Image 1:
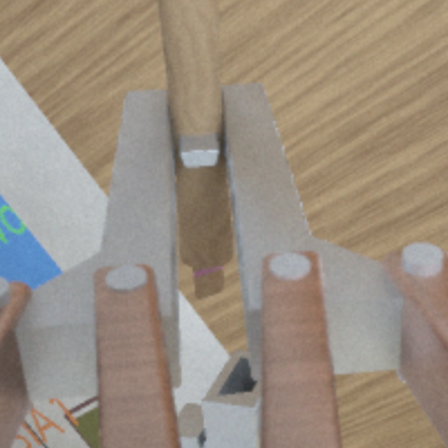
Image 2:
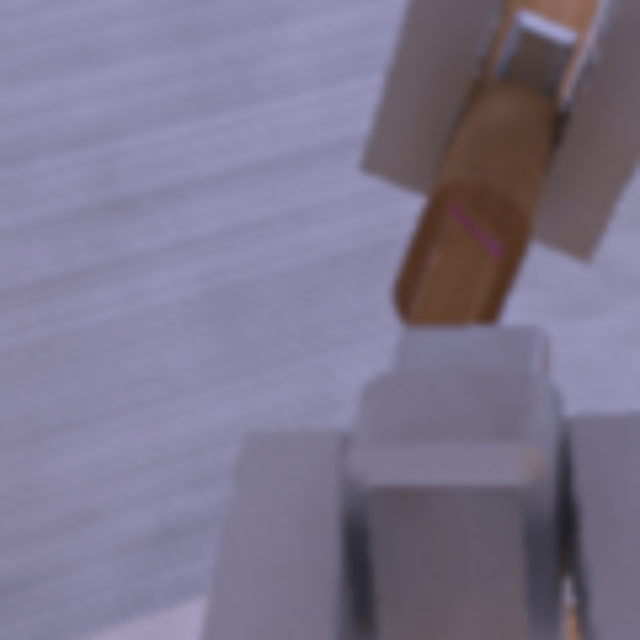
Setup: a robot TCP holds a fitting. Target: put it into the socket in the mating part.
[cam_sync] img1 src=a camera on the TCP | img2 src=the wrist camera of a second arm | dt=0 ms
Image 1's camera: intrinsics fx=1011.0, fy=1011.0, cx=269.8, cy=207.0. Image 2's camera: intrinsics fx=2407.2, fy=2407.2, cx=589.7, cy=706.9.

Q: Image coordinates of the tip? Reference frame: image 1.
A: [209, 282]

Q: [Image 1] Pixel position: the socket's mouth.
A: [244, 377]

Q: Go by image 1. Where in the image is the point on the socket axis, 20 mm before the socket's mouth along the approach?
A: [234, 280]

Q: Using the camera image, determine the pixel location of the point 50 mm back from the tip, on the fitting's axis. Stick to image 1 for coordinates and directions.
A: [188, 7]

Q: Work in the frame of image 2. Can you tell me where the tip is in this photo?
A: [443, 317]

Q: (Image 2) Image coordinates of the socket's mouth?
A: [479, 439]

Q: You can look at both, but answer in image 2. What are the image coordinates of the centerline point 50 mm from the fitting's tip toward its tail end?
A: [530, 56]

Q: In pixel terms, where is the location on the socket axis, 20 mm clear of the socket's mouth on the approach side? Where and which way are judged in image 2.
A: [499, 328]

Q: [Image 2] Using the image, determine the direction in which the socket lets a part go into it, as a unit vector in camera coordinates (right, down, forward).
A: [-0.04, 0.53, -0.85]

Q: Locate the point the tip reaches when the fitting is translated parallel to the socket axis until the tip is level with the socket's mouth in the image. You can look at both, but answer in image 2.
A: [419, 426]

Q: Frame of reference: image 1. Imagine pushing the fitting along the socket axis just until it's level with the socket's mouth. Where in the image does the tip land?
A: [219, 377]

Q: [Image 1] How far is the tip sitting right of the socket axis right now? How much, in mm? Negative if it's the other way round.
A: -4

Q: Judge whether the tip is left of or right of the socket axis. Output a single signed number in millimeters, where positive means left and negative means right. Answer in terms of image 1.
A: 4

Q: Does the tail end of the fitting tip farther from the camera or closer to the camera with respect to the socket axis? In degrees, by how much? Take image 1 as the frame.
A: Closer, 8°

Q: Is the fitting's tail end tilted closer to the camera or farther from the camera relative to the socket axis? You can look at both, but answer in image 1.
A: Closer

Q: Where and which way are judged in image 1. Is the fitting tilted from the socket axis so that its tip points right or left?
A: Left

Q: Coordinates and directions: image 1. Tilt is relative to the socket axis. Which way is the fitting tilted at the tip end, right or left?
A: Left

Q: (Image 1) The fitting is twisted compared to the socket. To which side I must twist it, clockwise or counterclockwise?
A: Clockwise

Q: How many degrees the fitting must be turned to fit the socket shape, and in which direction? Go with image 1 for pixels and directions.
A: 23° clockwise

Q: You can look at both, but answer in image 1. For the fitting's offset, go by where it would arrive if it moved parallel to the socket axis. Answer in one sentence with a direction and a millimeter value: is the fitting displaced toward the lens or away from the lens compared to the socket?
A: It is displaced 1 mm away from the lens.

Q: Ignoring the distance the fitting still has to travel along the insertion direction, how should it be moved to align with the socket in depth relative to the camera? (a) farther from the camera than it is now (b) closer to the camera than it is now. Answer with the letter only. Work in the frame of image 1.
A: b

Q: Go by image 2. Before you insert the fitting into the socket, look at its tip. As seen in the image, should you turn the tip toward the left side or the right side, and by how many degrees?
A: The right side, 3 degrees

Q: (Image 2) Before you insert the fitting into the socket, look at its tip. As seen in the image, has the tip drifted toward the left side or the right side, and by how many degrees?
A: The left side, 3 degrees

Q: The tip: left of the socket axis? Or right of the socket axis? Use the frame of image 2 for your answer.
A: Left
